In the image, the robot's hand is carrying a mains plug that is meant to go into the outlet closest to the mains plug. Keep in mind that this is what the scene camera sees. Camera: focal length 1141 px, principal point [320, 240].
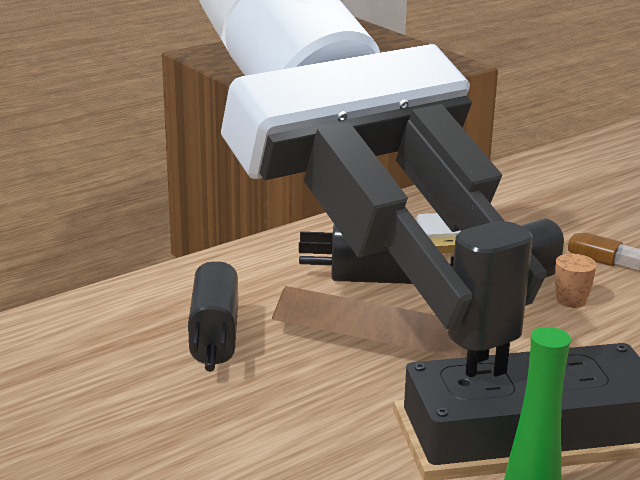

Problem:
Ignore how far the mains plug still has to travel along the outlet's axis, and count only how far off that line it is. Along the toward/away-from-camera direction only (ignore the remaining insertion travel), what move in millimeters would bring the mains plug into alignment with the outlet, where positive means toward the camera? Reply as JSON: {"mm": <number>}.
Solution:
{"mm": 4}

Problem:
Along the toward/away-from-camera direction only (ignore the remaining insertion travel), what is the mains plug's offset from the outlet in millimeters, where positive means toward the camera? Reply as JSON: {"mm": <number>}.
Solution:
{"mm": -4}

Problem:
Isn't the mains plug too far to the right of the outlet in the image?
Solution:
Yes

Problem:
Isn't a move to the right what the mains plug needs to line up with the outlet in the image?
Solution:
No

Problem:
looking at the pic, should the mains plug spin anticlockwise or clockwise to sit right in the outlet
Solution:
clockwise
